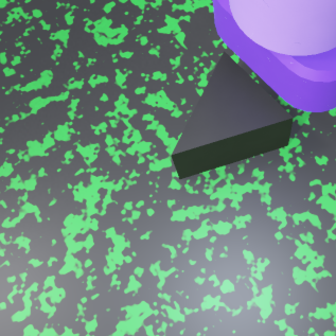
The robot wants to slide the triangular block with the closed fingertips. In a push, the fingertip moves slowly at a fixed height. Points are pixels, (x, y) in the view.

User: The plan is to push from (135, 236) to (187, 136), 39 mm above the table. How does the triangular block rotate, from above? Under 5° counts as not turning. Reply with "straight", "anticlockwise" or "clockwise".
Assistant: clockwise
